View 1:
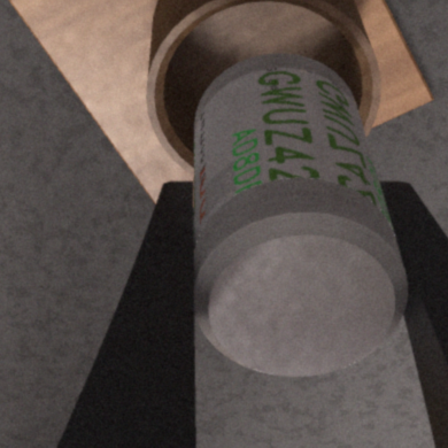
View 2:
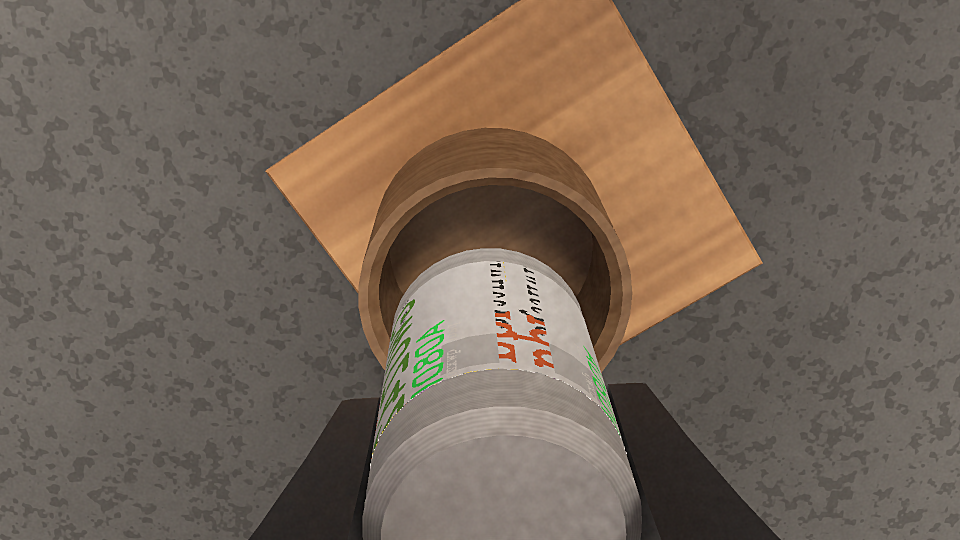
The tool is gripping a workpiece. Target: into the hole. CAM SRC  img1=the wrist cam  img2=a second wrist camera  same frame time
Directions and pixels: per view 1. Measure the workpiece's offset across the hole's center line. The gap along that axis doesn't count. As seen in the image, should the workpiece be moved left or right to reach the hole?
Left

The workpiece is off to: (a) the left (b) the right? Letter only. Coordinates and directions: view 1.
b

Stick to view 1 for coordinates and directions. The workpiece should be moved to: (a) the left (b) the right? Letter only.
a

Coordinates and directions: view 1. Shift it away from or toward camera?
Away

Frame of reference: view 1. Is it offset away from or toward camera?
Toward
